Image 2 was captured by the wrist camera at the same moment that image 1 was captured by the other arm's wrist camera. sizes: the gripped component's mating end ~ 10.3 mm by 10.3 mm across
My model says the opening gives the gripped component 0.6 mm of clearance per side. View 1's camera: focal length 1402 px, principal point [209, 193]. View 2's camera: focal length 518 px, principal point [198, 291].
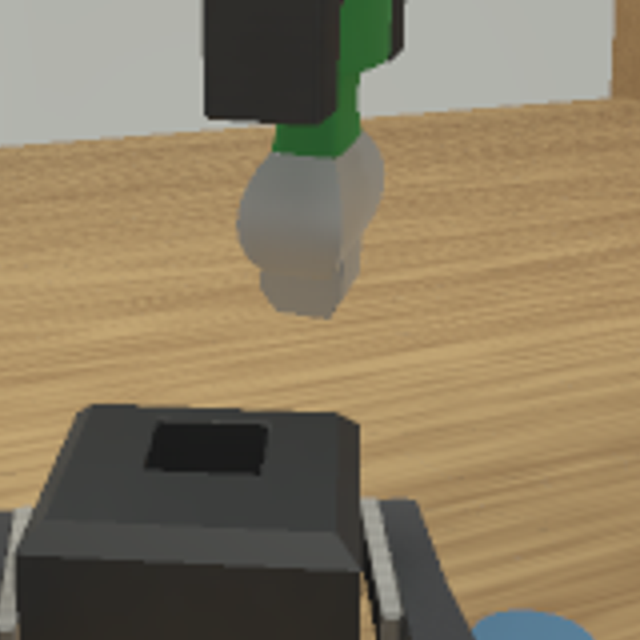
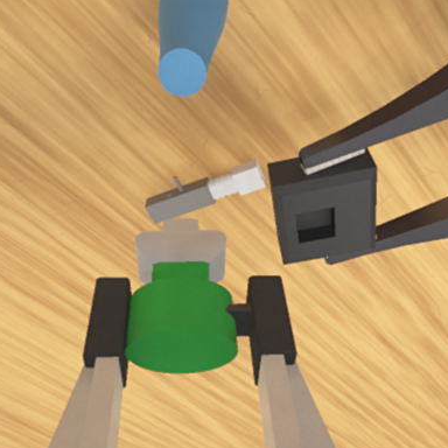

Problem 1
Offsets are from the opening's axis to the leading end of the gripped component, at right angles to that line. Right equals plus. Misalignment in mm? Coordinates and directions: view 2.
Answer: -40.6 mm
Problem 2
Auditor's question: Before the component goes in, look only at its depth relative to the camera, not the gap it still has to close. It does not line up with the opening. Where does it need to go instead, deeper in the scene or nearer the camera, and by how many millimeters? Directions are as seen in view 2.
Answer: Deeper in the scene, 8.0 mm
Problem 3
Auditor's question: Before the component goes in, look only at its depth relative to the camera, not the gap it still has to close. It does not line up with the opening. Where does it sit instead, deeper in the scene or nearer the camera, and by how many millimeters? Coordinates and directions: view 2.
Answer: Nearer the camera, 8.0 mm
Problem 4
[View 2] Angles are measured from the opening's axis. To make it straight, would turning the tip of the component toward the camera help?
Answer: Yes
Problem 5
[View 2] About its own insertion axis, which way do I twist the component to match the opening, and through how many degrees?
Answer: Counterclockwise, through 12 degrees.
